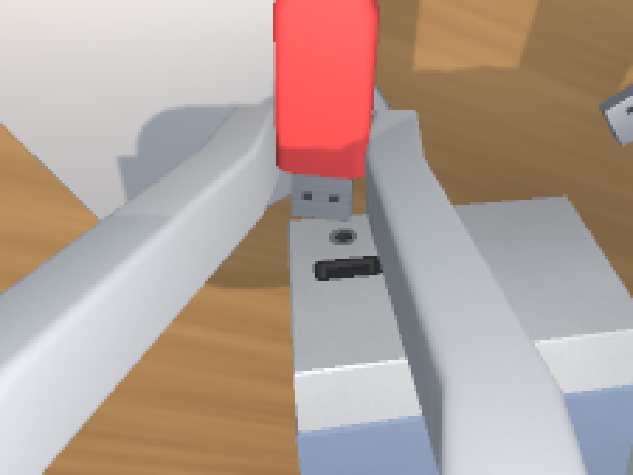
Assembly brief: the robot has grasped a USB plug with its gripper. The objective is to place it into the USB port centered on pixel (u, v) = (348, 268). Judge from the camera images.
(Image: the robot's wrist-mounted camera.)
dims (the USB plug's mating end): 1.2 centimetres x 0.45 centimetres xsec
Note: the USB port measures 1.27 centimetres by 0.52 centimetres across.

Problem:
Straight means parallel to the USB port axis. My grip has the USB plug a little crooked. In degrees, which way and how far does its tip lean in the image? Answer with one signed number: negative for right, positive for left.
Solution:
4°
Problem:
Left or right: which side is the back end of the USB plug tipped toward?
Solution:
Right
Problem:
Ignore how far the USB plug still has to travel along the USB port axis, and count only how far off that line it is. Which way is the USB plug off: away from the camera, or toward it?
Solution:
toward
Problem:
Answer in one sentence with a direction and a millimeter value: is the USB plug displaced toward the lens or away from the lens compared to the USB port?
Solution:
It is displaced 3 mm toward the lens.
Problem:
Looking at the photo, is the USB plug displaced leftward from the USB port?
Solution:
Yes
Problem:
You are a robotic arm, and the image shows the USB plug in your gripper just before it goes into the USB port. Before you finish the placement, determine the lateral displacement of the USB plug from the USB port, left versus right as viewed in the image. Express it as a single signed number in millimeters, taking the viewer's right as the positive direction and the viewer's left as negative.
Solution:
-5 mm
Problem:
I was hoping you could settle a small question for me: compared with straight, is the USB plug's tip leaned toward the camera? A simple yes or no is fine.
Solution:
No
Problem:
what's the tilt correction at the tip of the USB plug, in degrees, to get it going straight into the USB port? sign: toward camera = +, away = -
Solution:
+5°
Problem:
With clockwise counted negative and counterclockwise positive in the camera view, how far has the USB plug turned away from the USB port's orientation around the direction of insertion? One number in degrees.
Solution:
-12°
